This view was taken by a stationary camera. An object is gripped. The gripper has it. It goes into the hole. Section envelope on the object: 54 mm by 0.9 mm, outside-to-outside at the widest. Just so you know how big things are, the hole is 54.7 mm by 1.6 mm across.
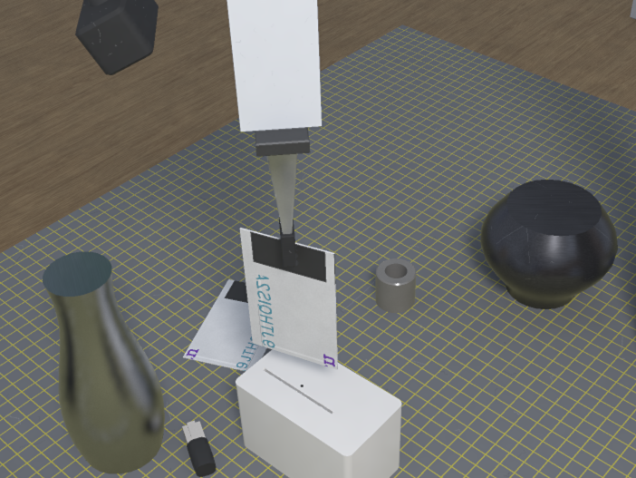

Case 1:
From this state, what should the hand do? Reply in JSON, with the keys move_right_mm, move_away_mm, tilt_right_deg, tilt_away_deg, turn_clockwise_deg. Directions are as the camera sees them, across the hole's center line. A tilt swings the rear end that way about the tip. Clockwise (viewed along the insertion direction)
{"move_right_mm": 0.2, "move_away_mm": -0.2, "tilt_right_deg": 0, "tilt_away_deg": 0, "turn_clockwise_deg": 16}
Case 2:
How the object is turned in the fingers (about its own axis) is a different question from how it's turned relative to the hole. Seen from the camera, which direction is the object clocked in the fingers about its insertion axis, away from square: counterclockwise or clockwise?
clockwise
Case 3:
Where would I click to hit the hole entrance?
[297, 390]
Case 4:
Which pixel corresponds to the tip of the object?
[294, 356]
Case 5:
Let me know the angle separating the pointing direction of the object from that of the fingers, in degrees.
0 deg
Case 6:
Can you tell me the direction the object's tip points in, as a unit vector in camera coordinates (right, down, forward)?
[0.02, 0.75, 0.66]
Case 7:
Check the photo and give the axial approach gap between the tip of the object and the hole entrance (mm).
29.1 mm
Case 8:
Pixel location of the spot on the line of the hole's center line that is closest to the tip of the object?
[295, 356]
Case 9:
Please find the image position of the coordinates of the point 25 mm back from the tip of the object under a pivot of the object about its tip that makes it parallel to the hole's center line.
[292, 325]
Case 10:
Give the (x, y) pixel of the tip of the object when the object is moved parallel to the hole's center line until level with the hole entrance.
[297, 389]
